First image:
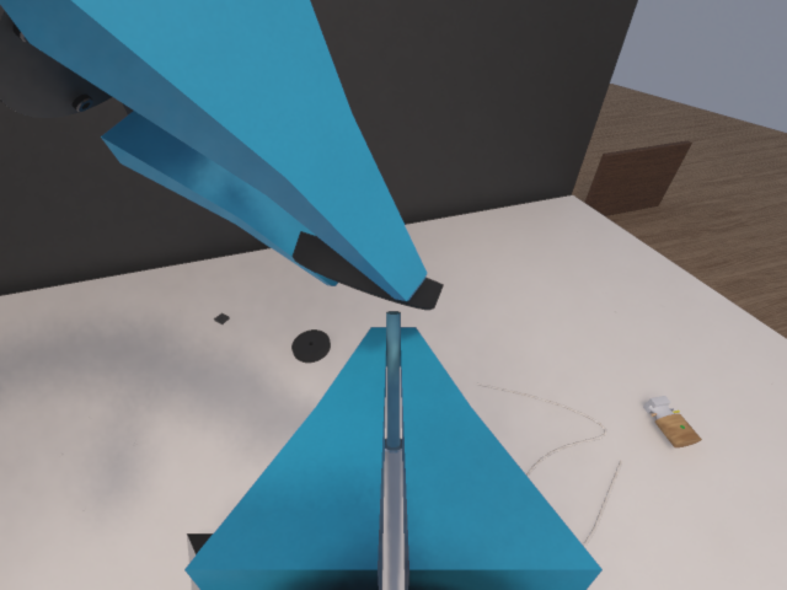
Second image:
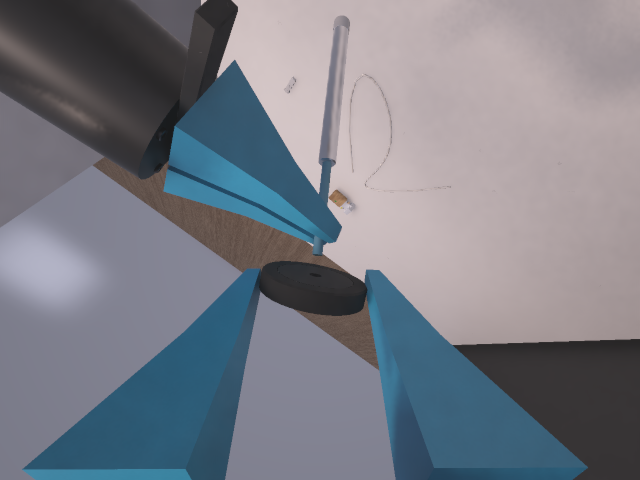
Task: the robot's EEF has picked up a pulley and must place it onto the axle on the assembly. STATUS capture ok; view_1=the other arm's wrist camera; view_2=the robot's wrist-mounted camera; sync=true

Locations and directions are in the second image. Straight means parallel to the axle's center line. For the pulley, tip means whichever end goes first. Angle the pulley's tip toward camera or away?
away
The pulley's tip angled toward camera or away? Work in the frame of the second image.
toward
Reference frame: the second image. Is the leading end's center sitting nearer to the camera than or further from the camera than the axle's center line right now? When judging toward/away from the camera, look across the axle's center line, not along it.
nearer
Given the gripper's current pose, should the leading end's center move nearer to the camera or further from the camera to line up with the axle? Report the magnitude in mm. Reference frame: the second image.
further, 11.3 mm
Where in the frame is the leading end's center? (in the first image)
(364, 283)
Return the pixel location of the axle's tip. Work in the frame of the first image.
(393, 312)
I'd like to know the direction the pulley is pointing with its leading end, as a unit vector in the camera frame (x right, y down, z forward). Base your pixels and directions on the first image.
[-0.35, 0.93, 0.10]
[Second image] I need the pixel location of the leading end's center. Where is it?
(315, 275)
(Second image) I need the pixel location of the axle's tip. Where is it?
(317, 255)
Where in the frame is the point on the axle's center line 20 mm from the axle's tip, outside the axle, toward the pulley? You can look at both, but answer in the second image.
(313, 293)
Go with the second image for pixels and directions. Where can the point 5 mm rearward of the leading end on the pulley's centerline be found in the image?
(313, 285)
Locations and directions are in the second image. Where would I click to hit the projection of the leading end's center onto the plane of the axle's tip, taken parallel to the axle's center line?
(318, 250)
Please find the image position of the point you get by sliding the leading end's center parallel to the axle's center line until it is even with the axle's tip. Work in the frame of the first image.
(365, 316)
